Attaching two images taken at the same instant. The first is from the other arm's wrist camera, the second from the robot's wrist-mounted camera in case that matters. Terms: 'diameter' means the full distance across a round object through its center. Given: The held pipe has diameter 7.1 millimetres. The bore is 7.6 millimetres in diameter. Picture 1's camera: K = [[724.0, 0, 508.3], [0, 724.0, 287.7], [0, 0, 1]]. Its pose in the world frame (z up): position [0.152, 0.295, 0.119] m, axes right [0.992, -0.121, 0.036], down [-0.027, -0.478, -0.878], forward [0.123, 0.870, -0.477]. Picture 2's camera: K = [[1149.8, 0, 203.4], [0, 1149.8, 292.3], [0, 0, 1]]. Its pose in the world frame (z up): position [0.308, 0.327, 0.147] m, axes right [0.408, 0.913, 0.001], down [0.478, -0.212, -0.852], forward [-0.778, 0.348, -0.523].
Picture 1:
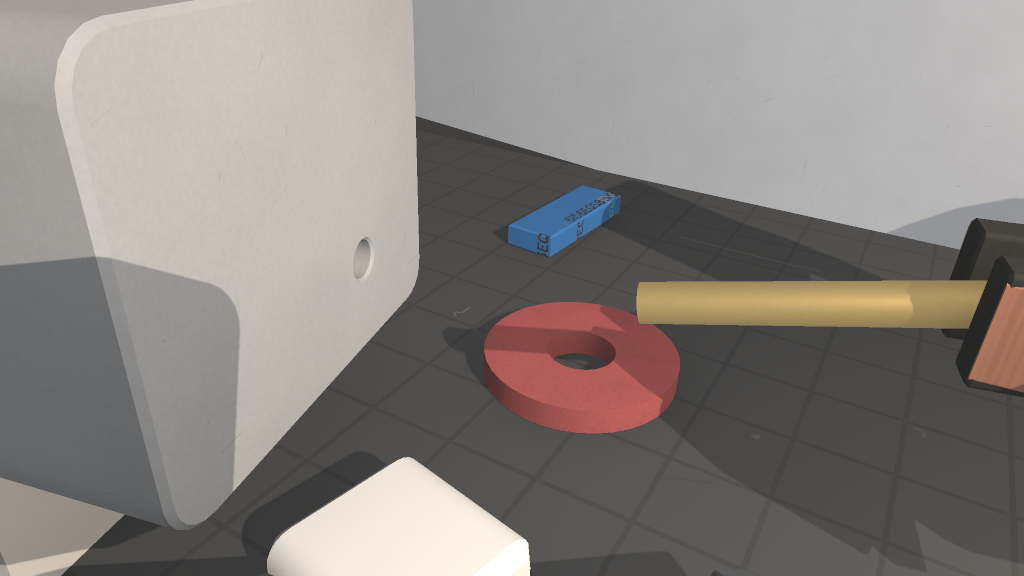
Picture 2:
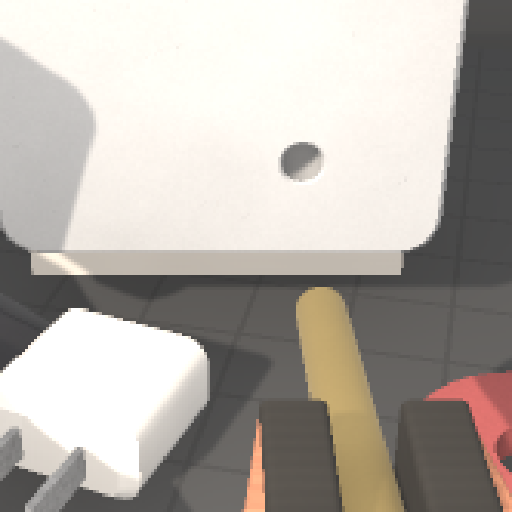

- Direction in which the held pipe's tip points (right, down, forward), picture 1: [-0.94, 0.00, 0.34]
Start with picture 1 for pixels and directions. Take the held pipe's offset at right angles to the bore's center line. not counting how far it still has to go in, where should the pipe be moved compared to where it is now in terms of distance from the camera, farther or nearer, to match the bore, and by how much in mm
farther, 2.0 mm
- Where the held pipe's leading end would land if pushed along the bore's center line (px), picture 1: (360, 253)
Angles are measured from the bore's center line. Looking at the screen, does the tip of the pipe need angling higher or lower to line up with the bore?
Higher
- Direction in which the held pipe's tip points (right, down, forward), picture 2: [0.01, -0.34, 0.94]
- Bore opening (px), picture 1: (364, 259)
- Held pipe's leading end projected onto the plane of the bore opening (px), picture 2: (295, 154)
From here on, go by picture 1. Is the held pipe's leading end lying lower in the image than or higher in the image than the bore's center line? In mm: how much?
Higher, 1.0 mm
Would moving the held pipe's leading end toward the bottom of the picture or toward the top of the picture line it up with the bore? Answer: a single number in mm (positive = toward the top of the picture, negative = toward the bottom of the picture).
-1.0
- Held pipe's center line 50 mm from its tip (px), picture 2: (360, 486)
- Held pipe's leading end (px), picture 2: (320, 310)
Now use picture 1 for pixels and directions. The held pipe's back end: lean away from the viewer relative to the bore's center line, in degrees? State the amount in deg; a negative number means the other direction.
-6
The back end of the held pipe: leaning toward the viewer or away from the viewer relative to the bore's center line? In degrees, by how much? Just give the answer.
Toward, 6°
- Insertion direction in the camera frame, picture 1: [-0.96, -0.17, 0.24]
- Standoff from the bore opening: 52.6 mm
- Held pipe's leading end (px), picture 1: (640, 302)
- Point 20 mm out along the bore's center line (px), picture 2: (311, 215)
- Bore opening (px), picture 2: (302, 163)
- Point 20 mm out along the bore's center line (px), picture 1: (462, 277)
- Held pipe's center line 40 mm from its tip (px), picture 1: (905, 304)
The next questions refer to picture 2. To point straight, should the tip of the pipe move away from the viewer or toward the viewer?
toward
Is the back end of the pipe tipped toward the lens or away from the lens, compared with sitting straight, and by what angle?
Toward the lens, 11°
